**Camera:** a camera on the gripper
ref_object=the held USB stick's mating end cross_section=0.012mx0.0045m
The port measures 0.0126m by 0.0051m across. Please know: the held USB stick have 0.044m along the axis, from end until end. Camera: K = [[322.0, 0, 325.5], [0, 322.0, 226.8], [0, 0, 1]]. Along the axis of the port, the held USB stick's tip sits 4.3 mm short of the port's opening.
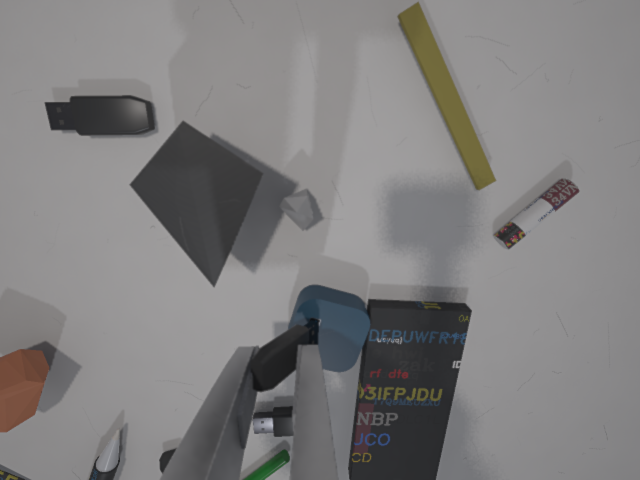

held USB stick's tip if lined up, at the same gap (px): [312, 334]
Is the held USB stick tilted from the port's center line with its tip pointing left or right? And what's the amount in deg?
right, 32 degrees
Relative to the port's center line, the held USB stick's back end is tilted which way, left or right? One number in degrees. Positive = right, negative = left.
-32
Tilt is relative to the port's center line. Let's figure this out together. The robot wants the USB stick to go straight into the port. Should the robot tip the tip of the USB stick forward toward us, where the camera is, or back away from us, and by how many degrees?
Forward toward us, 9 degrees.
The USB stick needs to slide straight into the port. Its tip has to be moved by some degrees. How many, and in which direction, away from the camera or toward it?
9 degrees, toward the camera.
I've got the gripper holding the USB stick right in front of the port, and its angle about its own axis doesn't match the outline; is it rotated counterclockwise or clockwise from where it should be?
It's rotated 18° counterclockwise from where it should be.
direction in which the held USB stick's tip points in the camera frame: [0.49, -0.10, 0.87]
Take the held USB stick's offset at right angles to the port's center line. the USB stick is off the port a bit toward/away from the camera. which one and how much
toward, 0.9 mm
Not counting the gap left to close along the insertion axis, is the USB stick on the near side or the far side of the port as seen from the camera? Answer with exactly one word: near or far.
near
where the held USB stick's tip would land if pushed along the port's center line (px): [314, 327]
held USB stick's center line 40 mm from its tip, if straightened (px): [316, 393]
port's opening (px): [312, 329]
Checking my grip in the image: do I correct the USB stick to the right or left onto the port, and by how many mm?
Left, 1.5 mm
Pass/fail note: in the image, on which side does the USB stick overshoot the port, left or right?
Right
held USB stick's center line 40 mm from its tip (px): [262, 371]
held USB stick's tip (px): [315, 332]
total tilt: 33 degrees
